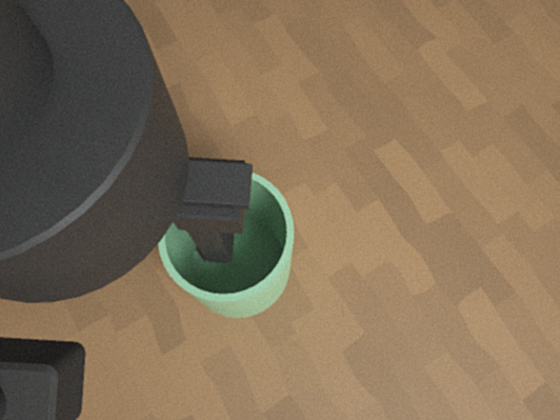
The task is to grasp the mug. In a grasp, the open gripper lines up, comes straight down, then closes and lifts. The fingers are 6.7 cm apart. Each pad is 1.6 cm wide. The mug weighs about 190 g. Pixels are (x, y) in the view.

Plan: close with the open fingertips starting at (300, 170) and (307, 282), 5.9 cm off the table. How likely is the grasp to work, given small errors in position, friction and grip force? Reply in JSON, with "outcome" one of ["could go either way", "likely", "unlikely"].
{"outcome": "unlikely"}
